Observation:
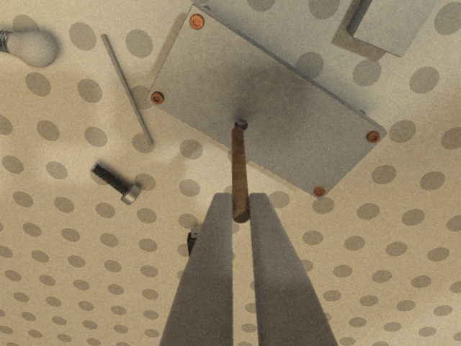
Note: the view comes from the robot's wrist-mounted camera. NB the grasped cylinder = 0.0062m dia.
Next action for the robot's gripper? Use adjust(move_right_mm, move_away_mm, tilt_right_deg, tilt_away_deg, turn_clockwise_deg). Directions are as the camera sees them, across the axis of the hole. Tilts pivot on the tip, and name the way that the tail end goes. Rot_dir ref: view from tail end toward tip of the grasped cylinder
adjust(1.5, 1.7, -4, 5, 0)
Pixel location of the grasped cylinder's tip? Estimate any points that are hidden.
(237, 131)
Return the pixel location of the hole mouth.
(241, 125)
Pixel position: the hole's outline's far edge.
(240, 131)
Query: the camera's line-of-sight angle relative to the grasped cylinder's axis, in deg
23°
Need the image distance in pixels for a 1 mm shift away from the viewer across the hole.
1.7
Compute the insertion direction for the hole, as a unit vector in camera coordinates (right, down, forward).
[0.08, -0.56, 0.83]
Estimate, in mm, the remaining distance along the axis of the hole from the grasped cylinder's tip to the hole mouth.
11 mm
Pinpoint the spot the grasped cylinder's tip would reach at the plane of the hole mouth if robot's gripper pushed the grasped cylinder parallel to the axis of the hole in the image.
(238, 122)
